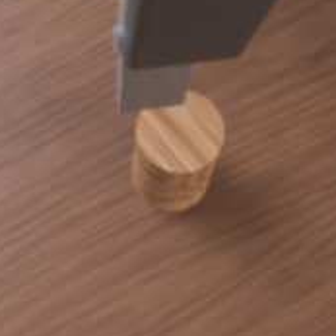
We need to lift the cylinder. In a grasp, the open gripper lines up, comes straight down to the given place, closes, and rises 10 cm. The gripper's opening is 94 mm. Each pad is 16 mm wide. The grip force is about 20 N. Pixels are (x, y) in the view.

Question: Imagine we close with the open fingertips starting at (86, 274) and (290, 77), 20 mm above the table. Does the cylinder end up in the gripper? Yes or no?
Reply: Yes
